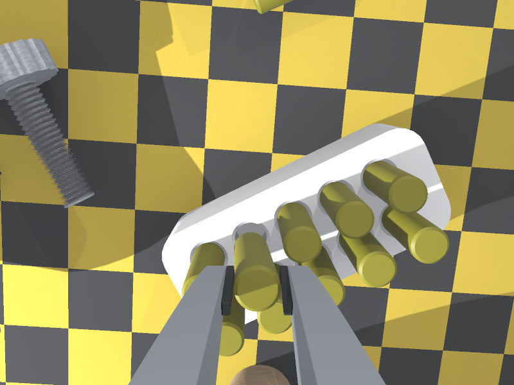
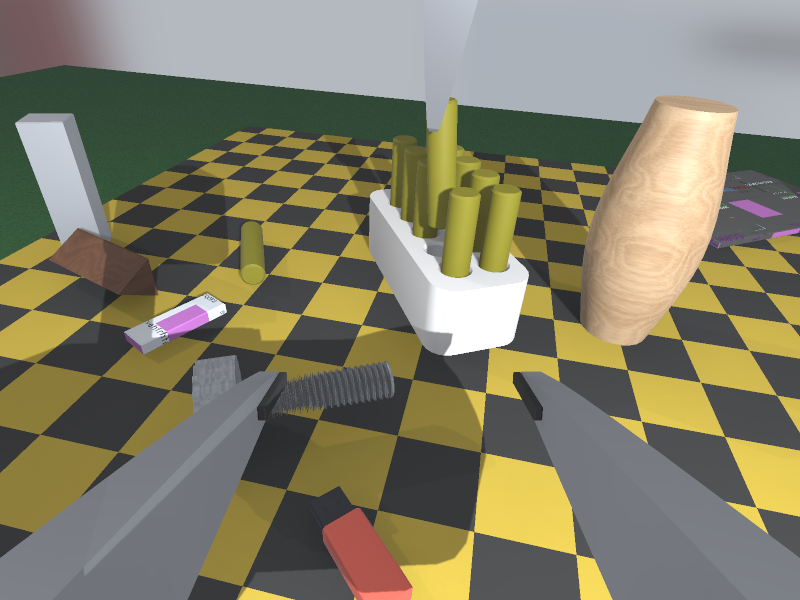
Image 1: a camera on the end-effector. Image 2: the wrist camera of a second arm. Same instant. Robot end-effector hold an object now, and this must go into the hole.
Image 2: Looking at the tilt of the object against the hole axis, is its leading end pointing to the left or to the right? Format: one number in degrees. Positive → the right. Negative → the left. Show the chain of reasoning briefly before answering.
Leading end at [441, 224]
50 mm back along its center line: [441, 124]
If it were straight, that would be at [452, 125]
The difference has a component of 11.1 px to the left
At about 2.17 px/mm, that's 11.1 / 2.17 = 5.1 mm
Its back end leans asin(5.1 / 50) = 6° that way, so its leading end points to the right
Final answer: 6
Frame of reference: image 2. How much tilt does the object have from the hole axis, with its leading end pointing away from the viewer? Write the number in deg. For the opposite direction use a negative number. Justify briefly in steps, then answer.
If it were straight, the object would be seen about 65° from end-on
It's seen about 67° from end-on
Its back end leans 67 - 65 = 2° away from the viewer, so its leading end points toward the viewer
Final answer: -2
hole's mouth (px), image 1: [250, 239]
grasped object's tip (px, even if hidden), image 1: [250, 248]
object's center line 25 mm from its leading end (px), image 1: [253, 262]
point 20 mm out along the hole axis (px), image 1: [250, 252]
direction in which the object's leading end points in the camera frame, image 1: [-0.05, -0.09, 0.99]
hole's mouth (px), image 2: [439, 249]
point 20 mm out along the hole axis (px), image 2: [443, 214]
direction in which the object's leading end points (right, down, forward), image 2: [0.05, 0.85, 0.52]
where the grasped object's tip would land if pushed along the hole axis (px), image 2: [439, 249]
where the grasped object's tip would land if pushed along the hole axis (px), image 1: [250, 238]
